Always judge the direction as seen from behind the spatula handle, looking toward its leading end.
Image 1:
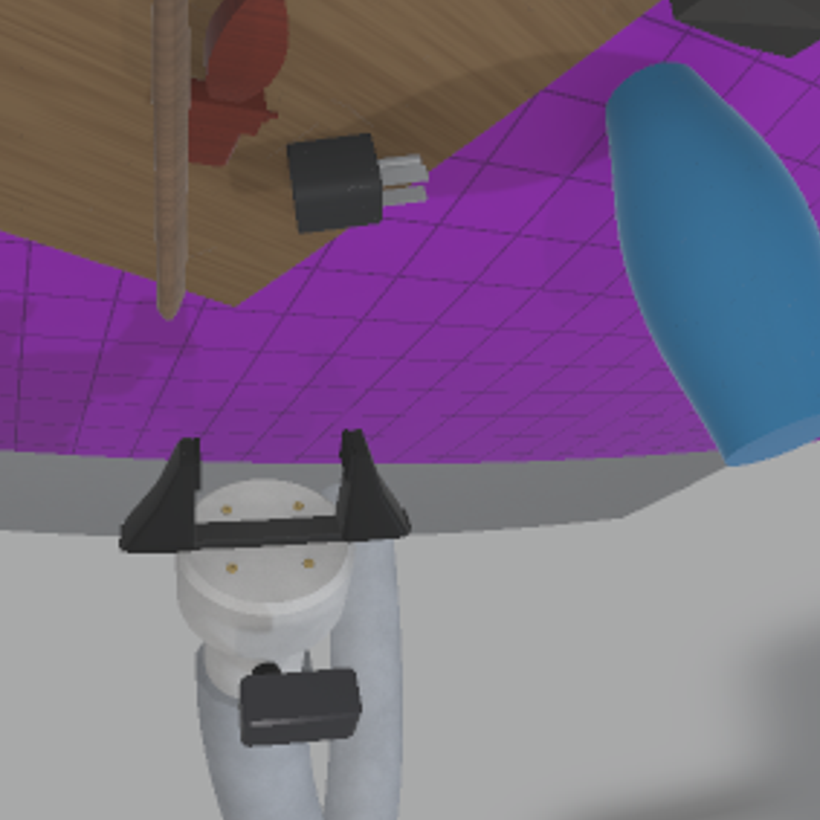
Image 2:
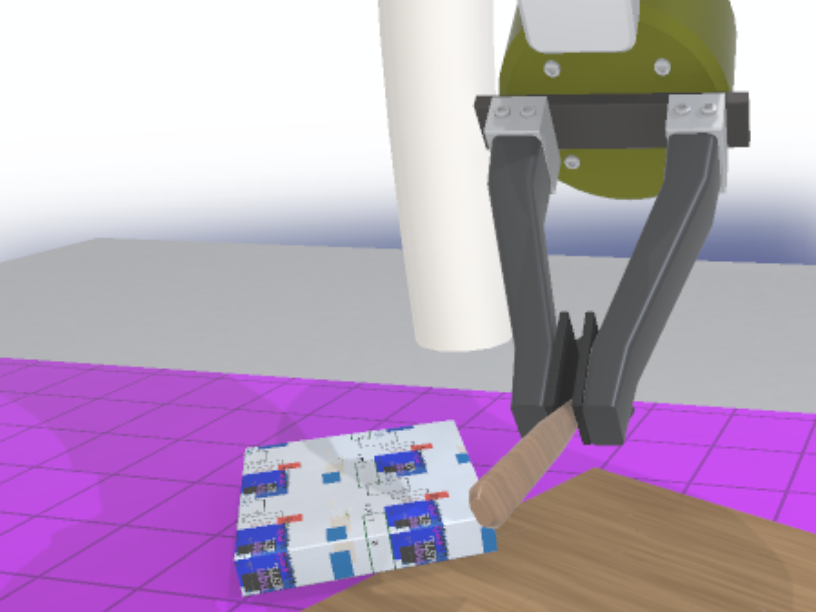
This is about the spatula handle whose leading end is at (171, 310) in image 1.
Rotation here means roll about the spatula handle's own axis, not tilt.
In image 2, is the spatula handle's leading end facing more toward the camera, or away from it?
Toward
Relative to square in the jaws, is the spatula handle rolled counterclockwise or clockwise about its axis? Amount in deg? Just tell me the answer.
25° clockwise
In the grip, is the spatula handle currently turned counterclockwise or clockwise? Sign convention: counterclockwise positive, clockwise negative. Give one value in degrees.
-25
